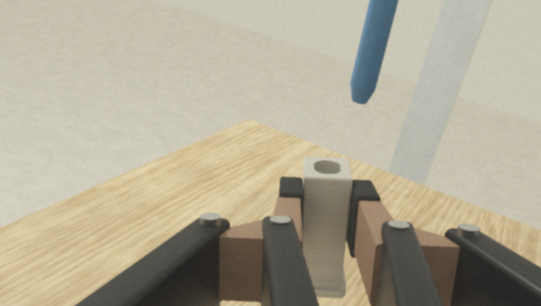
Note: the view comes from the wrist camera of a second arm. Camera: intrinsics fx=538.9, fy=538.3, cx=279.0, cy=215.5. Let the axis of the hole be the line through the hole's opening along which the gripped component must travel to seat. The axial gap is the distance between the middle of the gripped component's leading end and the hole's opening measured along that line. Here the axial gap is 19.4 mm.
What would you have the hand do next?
Tilt the gripped component's rear end 8° to the left, pivoting on its leading end. Turn it 5° clockwise, as seen from its rear end. Shift the gripped component 6.9 mm to the left. Then slide it straight in.

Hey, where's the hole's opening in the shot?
(327, 167)

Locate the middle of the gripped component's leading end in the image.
(358, 101)

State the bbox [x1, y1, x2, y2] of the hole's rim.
[313, 160, 341, 174]

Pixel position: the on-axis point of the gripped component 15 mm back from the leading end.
(373, 43)

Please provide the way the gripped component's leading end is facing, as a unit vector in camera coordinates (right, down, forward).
[-0.17, 0.87, 0.46]

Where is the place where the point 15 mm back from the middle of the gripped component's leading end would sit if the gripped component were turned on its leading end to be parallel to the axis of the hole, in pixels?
(364, 43)

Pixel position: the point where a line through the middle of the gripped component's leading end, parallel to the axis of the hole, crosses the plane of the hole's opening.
(351, 168)
